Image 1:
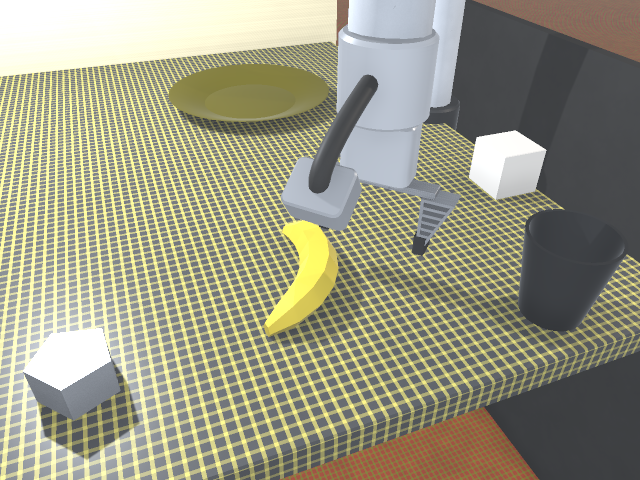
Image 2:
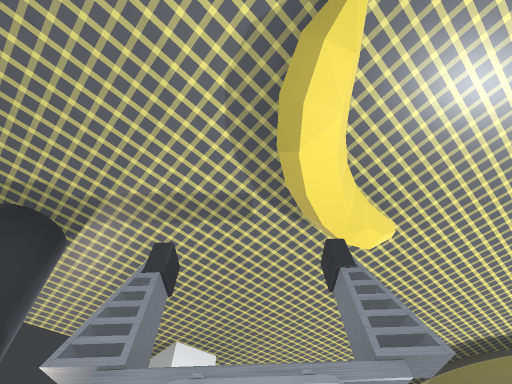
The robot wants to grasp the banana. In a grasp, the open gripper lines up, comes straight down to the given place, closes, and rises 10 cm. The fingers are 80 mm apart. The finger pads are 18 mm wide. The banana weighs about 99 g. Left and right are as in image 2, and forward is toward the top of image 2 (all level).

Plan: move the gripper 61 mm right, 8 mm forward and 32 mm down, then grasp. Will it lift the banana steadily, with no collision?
Yes.

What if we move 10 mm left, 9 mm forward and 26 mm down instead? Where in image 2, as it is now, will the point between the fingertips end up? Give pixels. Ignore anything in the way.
(234, 212)

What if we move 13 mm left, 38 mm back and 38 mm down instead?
(233, 250)
